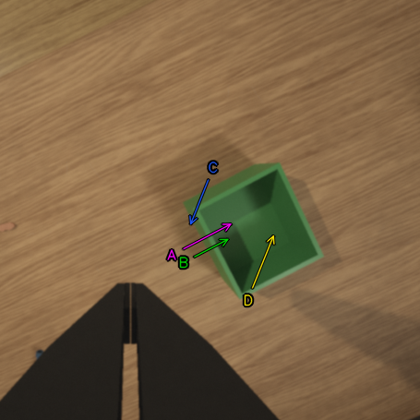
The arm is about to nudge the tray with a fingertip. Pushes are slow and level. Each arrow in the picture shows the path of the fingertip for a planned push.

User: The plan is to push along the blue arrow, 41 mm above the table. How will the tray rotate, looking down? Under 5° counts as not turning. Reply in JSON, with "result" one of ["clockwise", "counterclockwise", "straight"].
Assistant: {"result": "counterclockwise"}
